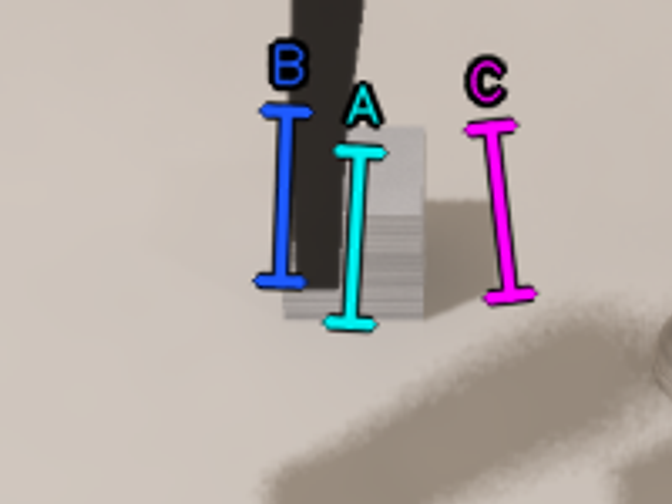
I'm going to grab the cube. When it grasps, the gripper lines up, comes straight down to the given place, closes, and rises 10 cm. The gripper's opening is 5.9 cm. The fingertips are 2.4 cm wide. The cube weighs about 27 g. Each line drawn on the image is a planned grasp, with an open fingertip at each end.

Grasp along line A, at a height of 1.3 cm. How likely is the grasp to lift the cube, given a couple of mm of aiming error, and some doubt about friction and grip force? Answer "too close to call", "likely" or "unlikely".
likely
